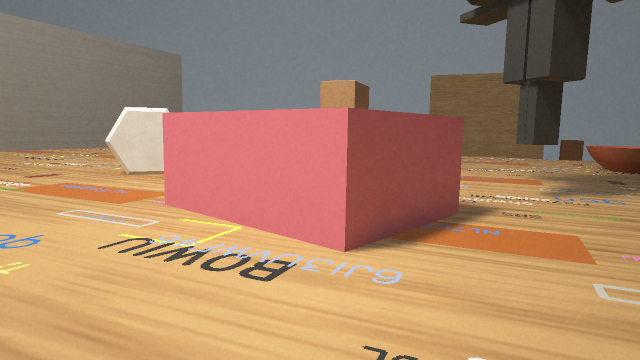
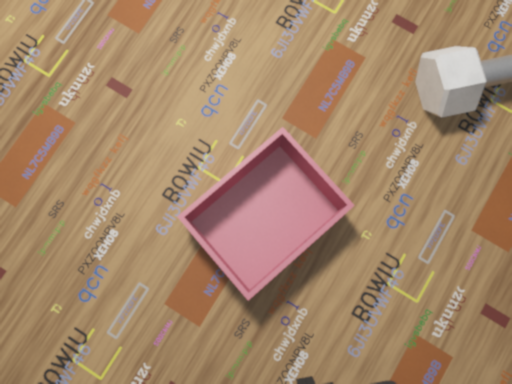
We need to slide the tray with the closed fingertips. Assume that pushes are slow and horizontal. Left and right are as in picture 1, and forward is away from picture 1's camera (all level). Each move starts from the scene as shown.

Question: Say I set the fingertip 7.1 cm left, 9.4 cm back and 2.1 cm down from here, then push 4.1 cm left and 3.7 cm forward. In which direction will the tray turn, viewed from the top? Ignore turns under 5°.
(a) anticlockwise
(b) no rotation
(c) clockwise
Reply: a

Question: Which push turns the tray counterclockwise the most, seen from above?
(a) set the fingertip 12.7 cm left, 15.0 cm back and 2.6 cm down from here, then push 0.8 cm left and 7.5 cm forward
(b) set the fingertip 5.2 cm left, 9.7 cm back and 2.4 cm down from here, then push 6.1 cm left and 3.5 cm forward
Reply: (a)

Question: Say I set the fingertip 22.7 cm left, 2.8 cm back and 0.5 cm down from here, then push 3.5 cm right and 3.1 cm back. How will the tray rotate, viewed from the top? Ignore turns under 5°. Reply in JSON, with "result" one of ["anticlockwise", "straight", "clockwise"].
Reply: {"result": "anticlockwise"}

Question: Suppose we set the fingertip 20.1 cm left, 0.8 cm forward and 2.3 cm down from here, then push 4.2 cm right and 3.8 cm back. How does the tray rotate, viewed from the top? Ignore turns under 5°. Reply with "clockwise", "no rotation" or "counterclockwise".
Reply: no rotation
